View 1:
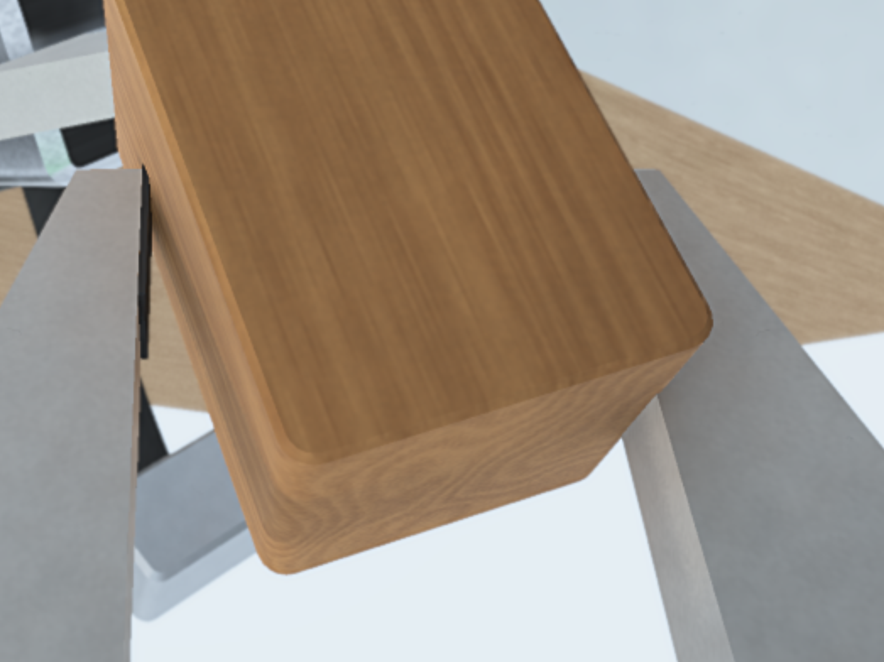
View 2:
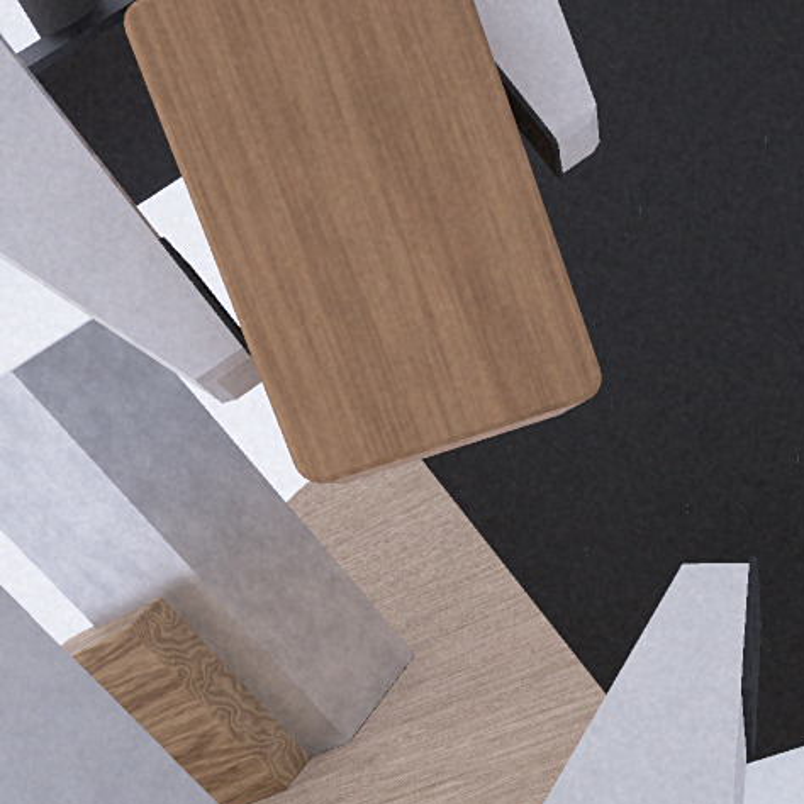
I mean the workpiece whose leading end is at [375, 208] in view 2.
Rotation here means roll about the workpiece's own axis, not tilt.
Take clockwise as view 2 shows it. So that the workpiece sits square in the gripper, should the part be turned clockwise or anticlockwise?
Anticlockwise
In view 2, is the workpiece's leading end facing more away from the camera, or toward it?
Toward
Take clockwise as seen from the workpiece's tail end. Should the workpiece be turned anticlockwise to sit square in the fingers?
No
